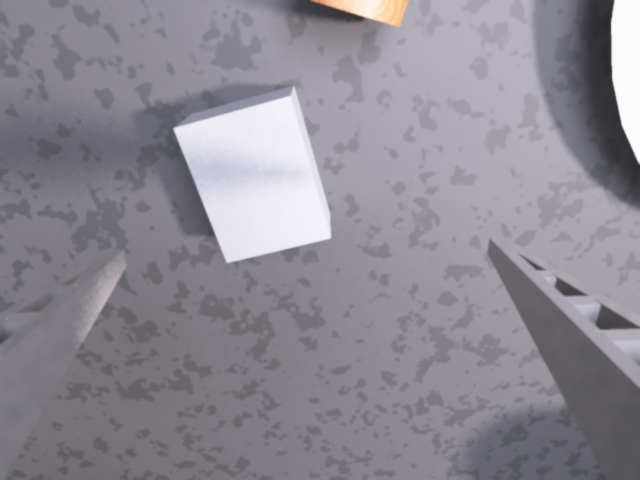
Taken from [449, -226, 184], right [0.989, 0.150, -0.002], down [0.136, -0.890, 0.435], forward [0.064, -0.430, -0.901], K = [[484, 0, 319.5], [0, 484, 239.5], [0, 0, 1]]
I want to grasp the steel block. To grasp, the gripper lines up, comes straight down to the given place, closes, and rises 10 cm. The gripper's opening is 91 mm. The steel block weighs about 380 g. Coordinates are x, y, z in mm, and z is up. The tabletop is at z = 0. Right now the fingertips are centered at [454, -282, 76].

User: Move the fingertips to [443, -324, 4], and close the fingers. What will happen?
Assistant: The fingers miss it, and close on air.

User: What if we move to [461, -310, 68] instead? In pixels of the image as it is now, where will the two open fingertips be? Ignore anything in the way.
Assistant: [160, 334] and [474, 325]

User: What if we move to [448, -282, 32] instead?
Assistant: [154, 193] and [428, 183]
